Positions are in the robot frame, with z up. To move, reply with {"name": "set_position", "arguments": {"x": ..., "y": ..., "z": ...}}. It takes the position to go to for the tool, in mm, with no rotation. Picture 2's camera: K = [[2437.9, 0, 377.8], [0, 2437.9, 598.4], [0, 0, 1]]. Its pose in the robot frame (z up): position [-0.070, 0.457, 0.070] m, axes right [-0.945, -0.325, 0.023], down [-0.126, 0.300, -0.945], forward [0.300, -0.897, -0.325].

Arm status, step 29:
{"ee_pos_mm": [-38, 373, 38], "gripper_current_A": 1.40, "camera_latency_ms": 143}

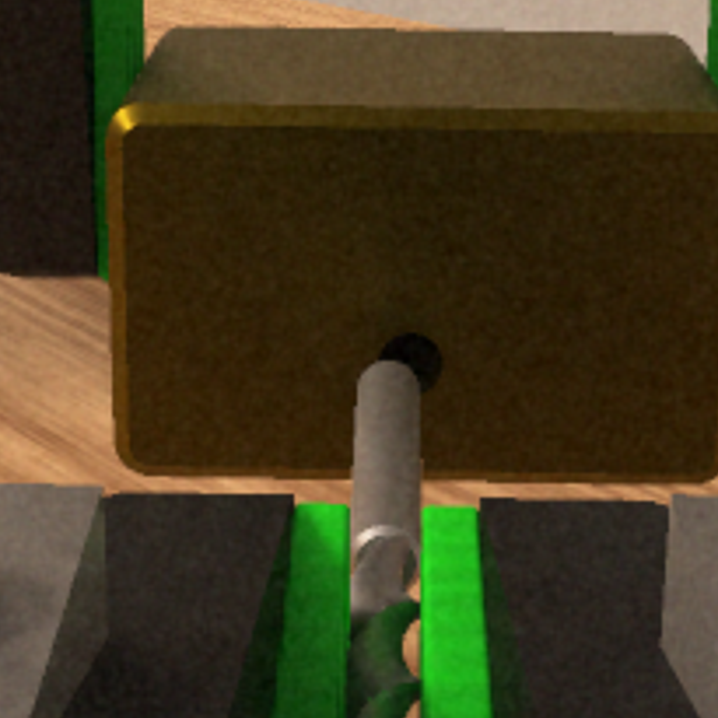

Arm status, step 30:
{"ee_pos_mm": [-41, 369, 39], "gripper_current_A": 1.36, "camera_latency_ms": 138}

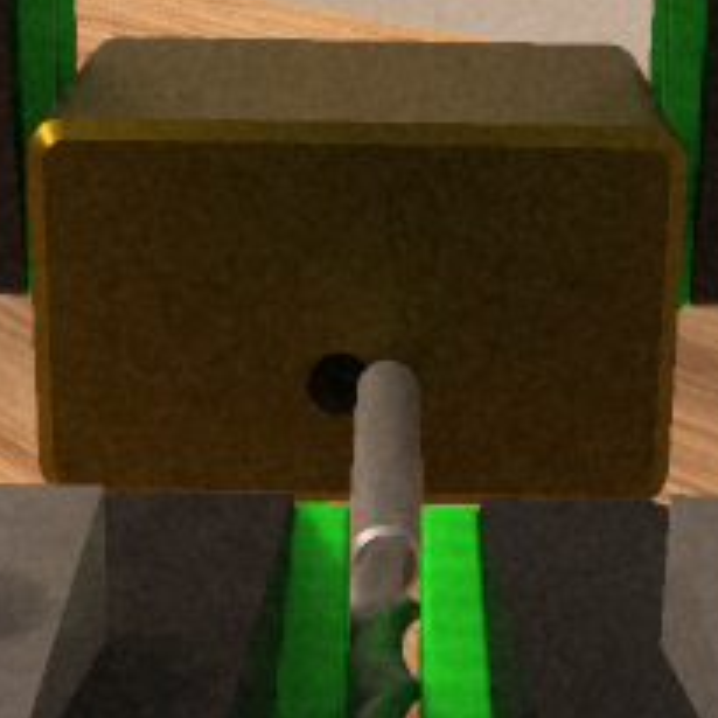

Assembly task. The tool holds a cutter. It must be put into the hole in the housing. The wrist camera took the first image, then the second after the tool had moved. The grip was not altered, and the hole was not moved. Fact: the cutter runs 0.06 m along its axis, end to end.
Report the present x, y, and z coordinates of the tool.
[-41, 369, 39]

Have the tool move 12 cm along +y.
{"name": "set_position", "arguments": {"x": -41, "y": 489, "z": 39}}

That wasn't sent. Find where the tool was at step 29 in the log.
[-38, 373, 38]
